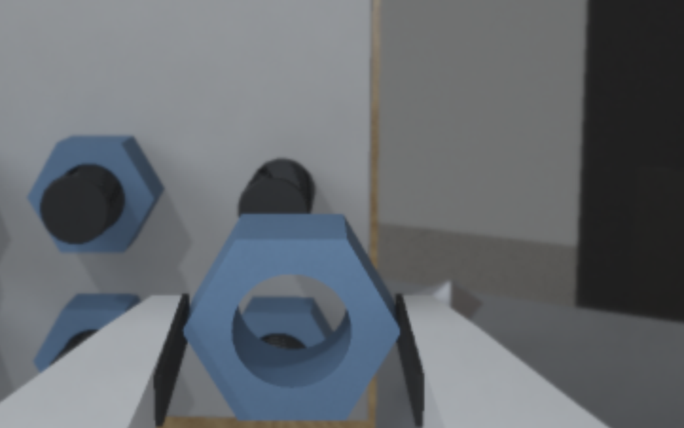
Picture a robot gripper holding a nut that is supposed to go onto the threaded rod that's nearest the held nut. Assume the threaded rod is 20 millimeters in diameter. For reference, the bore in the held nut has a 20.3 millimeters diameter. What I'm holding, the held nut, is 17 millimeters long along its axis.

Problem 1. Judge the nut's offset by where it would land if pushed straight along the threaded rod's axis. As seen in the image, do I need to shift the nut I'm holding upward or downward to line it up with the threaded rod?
downward
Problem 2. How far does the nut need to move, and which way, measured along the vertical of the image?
2 mm toward the bottom
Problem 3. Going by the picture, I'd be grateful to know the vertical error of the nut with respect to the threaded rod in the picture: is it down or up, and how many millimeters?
Up, 2 mm
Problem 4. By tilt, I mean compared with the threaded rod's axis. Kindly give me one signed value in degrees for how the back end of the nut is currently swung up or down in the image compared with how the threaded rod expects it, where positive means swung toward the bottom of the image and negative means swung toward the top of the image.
+3°
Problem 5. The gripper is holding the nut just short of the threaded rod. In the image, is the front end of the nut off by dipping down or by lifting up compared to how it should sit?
up
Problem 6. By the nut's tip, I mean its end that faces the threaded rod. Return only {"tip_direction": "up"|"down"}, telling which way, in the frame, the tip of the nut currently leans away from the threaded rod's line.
{"tip_direction": "up"}
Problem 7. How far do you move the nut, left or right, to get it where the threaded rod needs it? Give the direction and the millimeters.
11 mm left
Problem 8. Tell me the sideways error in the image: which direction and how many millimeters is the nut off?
Right, 11 mm
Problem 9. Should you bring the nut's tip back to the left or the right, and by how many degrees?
The right, 3°
